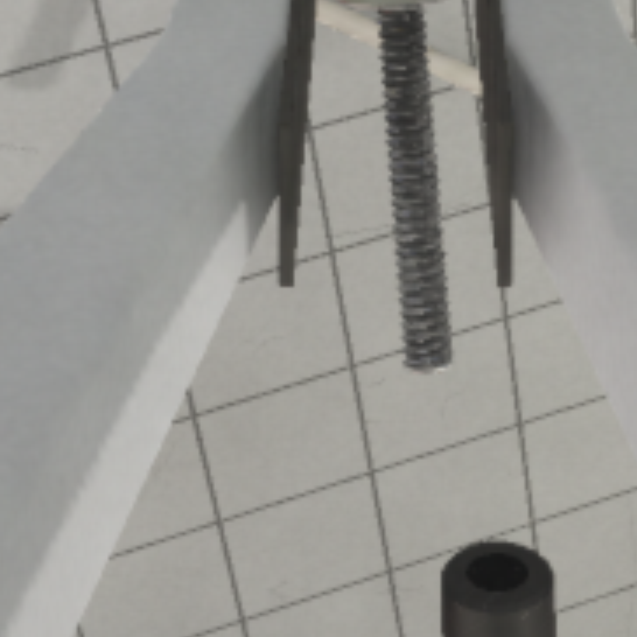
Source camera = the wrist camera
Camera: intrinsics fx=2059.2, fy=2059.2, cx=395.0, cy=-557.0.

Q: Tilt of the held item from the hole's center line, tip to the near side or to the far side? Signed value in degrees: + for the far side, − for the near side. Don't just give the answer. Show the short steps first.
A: If it were straight, the held item would be seen about 62° from end-on
It's seen about 72° from end-on
Its rear end leans 72 - 62 = 10° to the far side, so its tip points to the near side
So: -10
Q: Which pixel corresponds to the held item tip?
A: (429, 366)
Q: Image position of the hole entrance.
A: (497, 572)
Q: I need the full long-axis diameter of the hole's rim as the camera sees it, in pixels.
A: 62 px
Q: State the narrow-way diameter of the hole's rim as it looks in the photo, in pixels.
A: 38 px
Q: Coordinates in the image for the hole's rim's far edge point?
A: (496, 553)
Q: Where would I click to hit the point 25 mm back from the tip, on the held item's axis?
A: (402, 32)
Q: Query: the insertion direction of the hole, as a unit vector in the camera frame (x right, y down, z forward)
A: [0.03, 1.00, 0.07]
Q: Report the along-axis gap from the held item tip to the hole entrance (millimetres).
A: 15.6 mm
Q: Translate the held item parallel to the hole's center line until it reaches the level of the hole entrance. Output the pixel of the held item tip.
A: (435, 562)
